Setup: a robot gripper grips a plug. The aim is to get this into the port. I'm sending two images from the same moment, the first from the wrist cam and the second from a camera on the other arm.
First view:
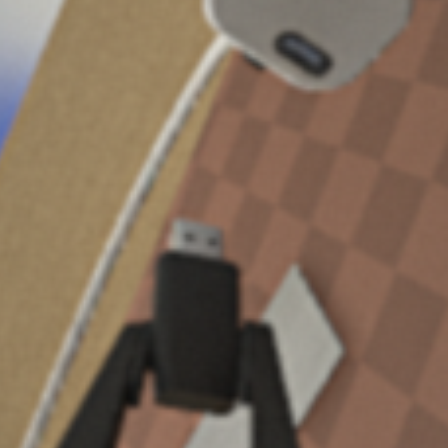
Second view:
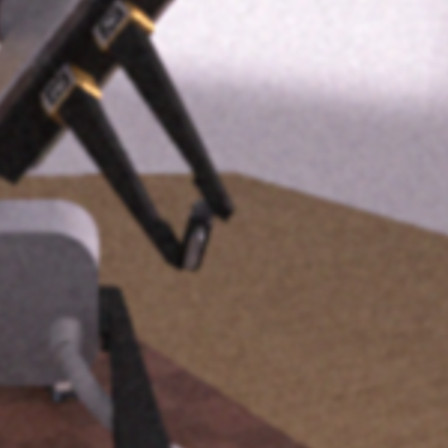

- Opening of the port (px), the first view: (303, 54)
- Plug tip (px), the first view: (198, 227)
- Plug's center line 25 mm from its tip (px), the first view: (196, 372)
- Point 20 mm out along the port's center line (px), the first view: (309, 124)
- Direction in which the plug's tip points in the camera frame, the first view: [-0.04, -0.71, 0.71]
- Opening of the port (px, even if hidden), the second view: (69, 290)
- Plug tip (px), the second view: (193, 251)
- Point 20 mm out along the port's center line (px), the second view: (71, 247)
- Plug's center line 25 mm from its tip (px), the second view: (197, 225)
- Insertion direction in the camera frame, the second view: [0.00, 0.23, -0.97]
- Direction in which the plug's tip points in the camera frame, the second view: [-0.17, 0.06, -0.98]
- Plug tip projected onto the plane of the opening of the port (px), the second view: (204, 289)
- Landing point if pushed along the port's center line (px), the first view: (202, 161)
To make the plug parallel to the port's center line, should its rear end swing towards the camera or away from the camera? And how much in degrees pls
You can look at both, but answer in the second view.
Towards, 10.8 degrees
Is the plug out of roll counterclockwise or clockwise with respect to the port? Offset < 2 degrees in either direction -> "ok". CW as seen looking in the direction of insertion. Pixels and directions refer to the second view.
Counterclockwise
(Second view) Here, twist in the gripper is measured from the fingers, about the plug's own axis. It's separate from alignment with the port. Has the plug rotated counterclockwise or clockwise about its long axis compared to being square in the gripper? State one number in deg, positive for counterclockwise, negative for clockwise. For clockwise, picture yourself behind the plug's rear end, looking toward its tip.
-23.8
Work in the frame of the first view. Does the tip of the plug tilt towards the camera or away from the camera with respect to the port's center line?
Towards
